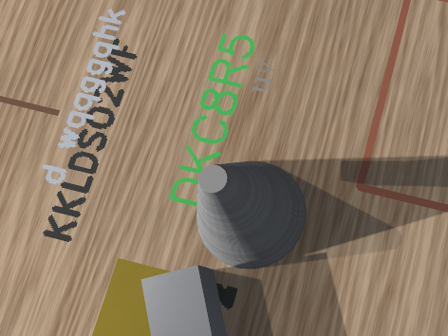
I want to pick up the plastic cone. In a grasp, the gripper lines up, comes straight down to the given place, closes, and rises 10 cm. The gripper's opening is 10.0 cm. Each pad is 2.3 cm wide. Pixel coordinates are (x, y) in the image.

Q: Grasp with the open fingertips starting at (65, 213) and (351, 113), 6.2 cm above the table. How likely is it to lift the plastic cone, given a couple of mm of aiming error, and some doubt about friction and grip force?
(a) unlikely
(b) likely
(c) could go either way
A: b
